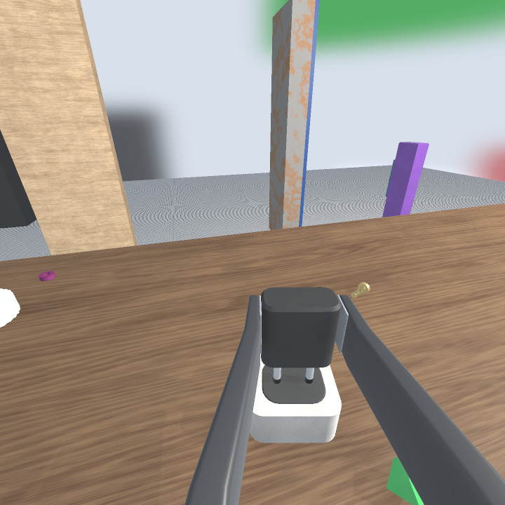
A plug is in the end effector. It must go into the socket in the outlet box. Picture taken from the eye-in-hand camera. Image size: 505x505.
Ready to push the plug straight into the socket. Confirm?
Yes. It's lined up and straight, so slide it straight in.

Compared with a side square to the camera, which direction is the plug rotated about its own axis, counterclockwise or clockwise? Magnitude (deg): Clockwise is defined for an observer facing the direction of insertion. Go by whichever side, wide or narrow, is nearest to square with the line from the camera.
Counterclockwise, 12 degrees

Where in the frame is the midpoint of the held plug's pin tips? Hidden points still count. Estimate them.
(293, 377)

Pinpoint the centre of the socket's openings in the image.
(292, 379)

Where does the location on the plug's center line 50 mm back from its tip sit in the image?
(298, 309)

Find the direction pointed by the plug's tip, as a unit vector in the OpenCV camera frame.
[0.01, 0.89, 0.45]

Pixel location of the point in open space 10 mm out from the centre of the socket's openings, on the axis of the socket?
(293, 368)

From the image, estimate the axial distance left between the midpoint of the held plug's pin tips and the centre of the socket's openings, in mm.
2.9 mm

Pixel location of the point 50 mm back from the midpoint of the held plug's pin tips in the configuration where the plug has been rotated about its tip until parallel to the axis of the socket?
(298, 309)

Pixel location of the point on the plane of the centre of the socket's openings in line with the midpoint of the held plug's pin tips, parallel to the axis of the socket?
(292, 380)
